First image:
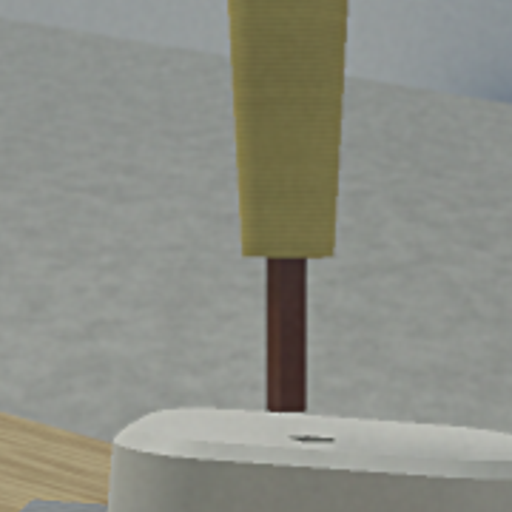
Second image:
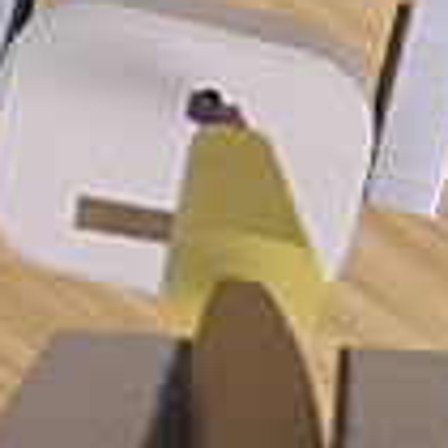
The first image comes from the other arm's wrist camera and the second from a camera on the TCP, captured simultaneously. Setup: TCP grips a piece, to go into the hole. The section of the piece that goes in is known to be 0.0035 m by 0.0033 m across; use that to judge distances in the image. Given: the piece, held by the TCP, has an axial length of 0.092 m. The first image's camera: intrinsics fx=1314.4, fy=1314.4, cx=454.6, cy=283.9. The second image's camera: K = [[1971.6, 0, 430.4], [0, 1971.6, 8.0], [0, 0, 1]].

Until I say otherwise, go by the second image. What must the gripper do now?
Tilt the piece's tail end 4° left, pivoting on its tip. Move the piece 2 mm left and 1 mm up in the image. Then push it straight in.
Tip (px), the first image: (288, 411)
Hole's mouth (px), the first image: (313, 439)
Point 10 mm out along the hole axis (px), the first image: (323, 315)
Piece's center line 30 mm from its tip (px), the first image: (288, 37)
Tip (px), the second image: (227, 119)
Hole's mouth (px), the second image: (205, 108)
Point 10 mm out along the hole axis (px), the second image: (198, 135)
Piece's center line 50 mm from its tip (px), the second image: (243, 309)
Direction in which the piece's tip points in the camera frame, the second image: [-0.12, -0.20, 0.97]
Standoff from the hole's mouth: 2 mm
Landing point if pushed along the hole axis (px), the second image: (229, 114)
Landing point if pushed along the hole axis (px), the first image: (286, 437)
